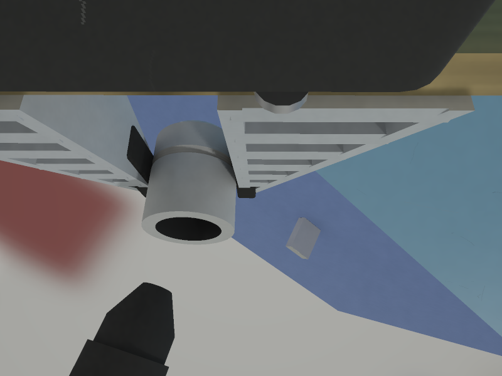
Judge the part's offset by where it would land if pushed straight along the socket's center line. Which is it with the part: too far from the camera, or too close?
Too far from the camera, 3.8 mm.
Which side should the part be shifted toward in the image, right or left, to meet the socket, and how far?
Right, 5.0 mm
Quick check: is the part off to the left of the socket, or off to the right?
It's off to the left.
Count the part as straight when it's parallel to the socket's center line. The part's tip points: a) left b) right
b
